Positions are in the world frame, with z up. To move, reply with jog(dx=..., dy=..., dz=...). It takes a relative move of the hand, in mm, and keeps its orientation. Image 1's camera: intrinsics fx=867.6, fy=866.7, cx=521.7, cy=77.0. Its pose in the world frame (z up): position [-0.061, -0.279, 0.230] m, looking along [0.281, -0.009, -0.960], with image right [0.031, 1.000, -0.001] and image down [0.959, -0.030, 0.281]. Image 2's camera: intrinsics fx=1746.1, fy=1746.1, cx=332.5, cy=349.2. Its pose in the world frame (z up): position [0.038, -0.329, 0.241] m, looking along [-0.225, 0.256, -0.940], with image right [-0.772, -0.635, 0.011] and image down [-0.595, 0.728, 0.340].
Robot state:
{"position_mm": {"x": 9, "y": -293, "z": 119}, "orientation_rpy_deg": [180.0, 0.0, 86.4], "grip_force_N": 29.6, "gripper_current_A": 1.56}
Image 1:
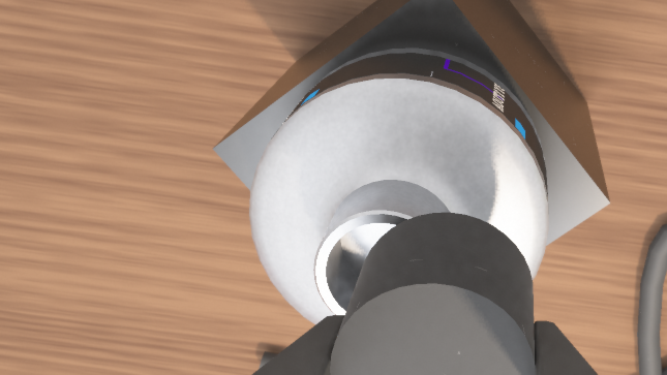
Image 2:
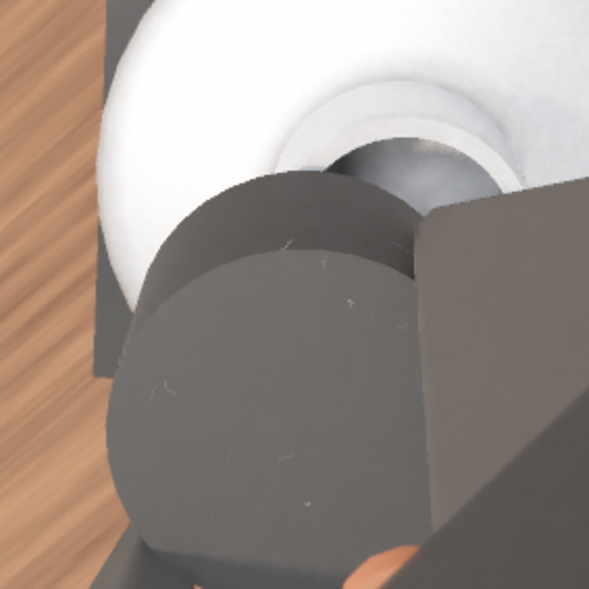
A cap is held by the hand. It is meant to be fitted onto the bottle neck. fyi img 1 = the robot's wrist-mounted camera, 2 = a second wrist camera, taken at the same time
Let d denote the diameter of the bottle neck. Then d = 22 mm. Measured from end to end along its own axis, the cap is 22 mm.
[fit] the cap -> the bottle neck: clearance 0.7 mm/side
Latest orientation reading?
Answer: [180.0, 0.0, 86.4]

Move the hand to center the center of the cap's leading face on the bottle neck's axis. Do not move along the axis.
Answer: jog(dx=-2, dy=-10, dz=0)
